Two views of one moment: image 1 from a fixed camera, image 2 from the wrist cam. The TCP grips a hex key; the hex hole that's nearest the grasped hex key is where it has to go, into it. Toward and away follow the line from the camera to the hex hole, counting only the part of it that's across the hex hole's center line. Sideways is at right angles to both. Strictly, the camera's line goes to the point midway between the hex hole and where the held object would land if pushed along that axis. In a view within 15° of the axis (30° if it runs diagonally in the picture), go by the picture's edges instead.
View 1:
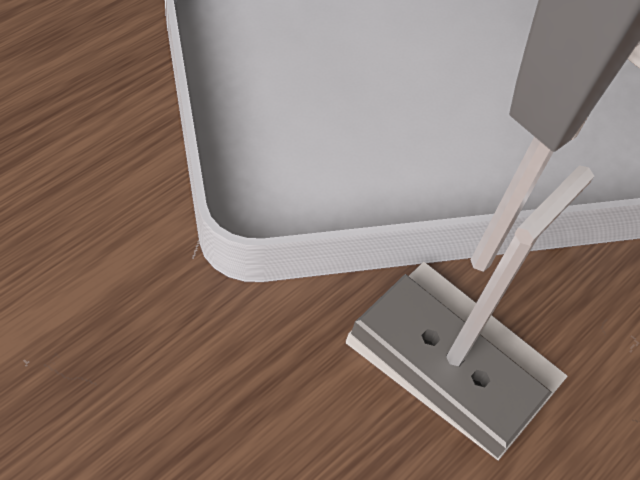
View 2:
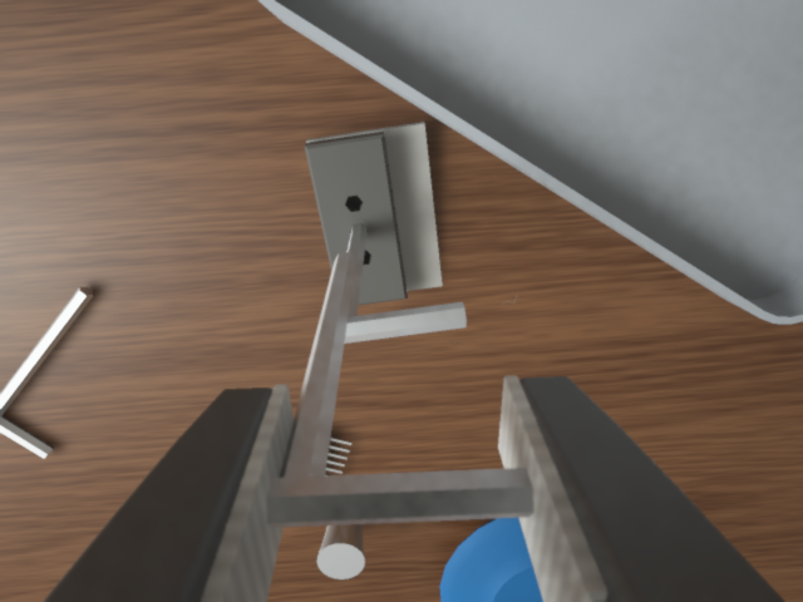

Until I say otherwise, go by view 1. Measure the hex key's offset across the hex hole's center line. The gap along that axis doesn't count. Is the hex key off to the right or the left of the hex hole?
It's off to the right.
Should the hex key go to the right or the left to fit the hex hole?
It should go to the left.
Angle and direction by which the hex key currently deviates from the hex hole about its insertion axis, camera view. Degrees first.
6° clockwise
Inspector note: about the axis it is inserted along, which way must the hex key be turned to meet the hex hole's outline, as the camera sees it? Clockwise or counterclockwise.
counterclockwise
